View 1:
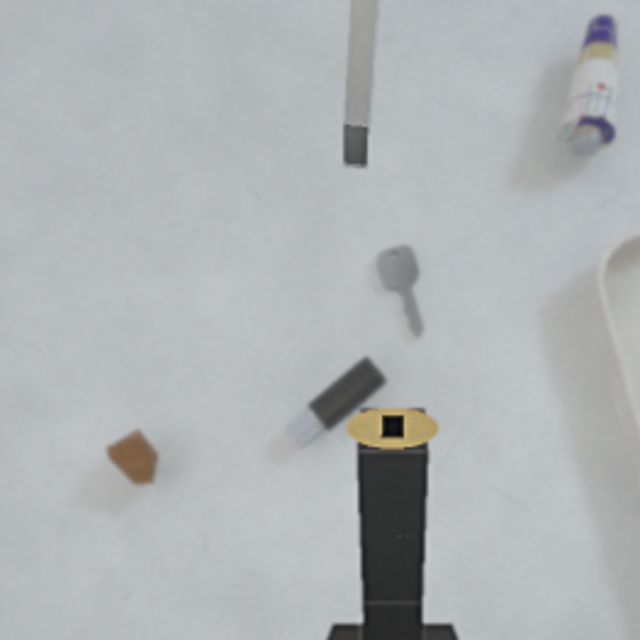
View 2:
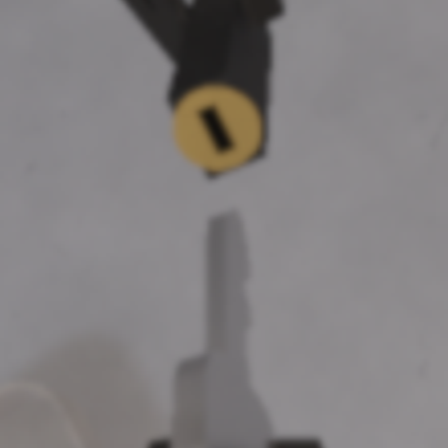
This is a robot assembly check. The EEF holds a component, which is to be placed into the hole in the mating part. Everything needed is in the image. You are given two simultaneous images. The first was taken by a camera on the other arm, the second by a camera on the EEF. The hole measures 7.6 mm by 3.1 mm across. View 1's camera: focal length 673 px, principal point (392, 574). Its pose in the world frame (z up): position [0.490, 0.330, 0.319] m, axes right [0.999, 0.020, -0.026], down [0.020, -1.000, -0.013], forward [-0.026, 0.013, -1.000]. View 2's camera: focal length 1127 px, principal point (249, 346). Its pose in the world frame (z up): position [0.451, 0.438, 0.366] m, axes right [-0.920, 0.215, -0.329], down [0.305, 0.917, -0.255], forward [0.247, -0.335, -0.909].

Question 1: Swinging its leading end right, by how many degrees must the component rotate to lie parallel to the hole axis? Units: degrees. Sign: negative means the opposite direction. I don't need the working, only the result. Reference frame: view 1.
6
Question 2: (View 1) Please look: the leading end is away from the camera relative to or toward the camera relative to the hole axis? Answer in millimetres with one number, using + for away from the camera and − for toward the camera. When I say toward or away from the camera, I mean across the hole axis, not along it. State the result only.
-0.4
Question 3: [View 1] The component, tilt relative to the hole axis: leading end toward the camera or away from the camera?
toward
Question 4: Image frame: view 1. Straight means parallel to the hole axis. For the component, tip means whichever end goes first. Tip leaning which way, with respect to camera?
Toward the camera.
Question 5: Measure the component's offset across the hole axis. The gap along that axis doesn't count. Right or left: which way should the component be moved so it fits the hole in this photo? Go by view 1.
right
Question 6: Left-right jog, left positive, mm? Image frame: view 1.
-4.1 mm
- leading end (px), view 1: (355, 165)
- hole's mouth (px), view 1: (392, 427)
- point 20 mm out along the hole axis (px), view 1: (392, 276)
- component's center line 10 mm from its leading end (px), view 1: (362, 58)
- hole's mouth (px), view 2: (216, 129)
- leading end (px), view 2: (229, 216)
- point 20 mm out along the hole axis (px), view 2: (207, 190)
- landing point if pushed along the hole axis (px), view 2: (240, 115)
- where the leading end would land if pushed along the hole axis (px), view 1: (363, 428)
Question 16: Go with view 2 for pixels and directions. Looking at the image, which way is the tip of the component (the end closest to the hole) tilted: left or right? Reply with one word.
left
